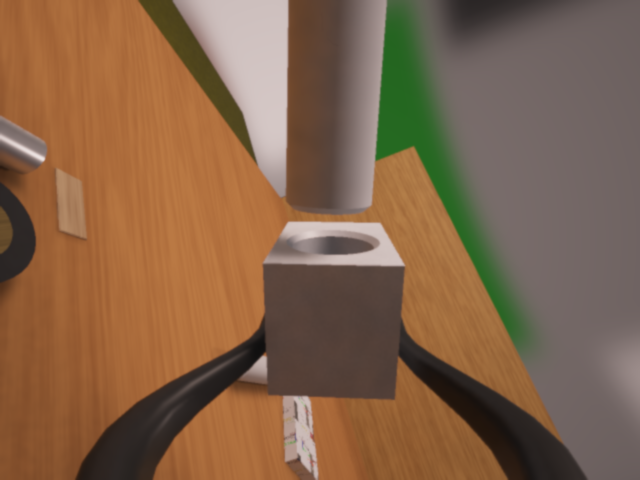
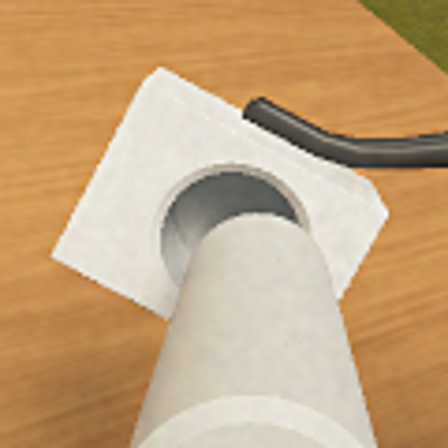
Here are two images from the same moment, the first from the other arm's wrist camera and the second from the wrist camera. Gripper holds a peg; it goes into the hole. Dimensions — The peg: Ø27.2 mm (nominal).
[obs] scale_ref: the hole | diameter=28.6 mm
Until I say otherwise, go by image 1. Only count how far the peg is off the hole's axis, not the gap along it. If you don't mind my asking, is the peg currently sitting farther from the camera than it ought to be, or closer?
closer
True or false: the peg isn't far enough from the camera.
True
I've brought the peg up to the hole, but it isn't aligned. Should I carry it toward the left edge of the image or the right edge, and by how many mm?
The right edge, 1.8 mm
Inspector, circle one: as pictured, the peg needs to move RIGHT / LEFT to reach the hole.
Right
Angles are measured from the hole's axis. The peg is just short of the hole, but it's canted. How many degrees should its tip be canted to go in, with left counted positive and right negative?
-1.7°
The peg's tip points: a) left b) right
a
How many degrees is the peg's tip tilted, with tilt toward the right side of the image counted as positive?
-1.7°
